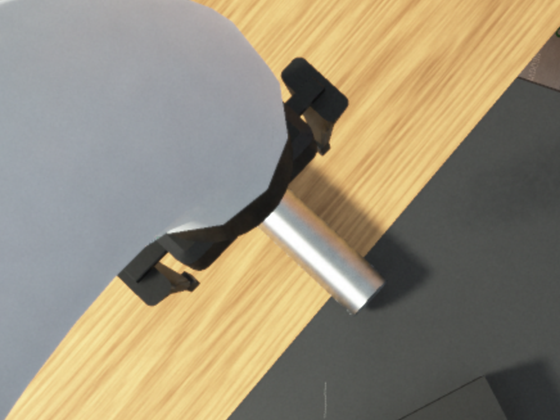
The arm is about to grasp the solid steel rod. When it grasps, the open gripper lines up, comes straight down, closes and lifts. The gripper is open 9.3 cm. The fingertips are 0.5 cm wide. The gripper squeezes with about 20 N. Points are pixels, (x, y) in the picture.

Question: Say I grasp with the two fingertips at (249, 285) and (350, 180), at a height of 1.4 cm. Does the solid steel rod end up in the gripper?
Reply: Yes.
